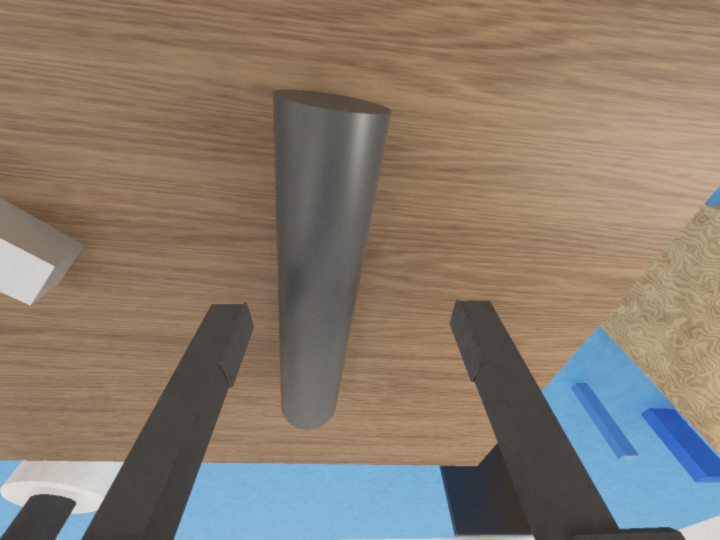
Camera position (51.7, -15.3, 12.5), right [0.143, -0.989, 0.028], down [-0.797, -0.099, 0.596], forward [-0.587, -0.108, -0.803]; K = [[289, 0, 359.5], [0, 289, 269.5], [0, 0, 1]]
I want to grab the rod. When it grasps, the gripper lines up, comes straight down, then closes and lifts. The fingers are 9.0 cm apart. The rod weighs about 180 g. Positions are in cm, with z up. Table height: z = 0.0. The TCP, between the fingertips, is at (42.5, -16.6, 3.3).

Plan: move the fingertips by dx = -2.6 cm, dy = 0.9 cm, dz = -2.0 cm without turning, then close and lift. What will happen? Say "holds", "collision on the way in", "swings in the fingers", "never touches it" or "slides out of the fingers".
holds

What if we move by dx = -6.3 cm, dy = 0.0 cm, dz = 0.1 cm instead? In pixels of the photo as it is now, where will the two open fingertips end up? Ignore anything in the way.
(259, 394) and (416, 390)

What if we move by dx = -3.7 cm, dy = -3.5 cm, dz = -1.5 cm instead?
(325, 347) and (480, 344)
